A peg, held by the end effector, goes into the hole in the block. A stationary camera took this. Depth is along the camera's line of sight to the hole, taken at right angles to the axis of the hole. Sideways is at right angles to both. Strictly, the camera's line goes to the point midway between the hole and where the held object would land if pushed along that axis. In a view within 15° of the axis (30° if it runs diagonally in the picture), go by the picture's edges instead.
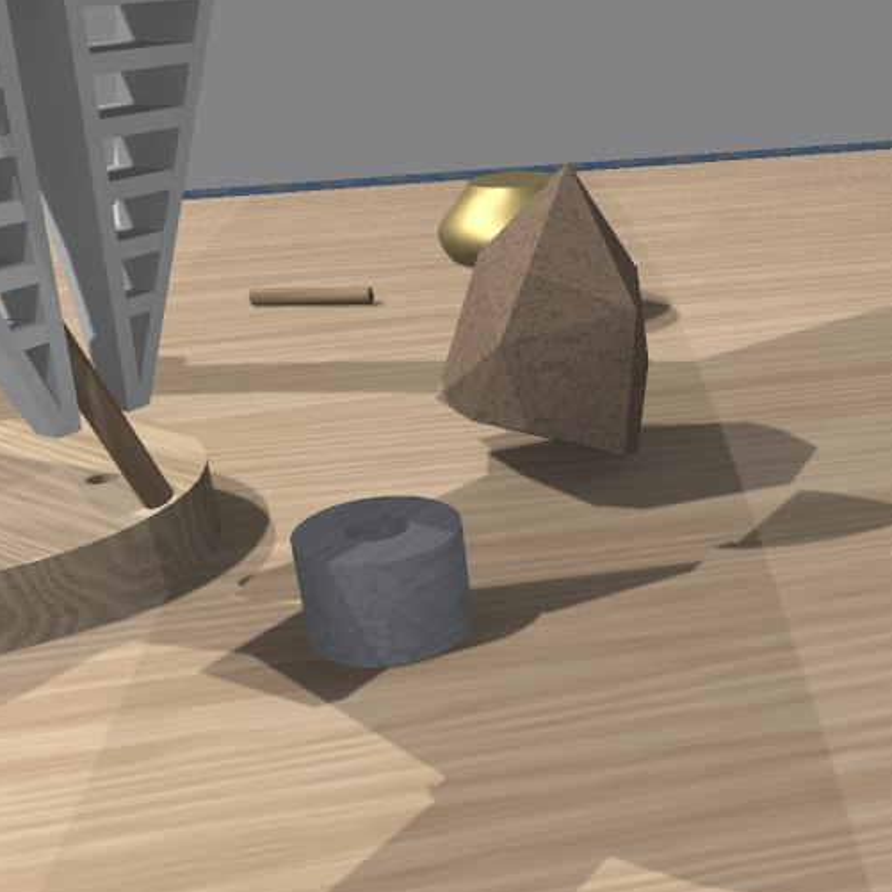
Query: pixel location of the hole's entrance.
(102, 477)
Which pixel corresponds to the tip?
(160, 501)
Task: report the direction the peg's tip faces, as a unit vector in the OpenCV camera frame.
[0.30, 0.77, 0.57]
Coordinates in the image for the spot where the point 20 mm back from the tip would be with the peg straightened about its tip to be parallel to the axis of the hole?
(128, 367)
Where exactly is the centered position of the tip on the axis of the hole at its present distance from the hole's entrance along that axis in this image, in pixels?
(96, 454)
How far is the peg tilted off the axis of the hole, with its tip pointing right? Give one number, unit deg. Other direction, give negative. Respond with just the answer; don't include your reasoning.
+18.1
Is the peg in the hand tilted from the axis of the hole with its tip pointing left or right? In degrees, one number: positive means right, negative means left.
+18.1
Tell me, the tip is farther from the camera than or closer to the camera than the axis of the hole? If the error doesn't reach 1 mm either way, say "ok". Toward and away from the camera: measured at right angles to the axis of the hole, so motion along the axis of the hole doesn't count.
Closer
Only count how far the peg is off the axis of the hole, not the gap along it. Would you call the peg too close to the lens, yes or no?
Yes
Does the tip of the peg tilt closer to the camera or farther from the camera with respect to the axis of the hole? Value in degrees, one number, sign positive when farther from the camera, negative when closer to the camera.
+1.4
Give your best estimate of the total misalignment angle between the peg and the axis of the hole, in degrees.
18.2°
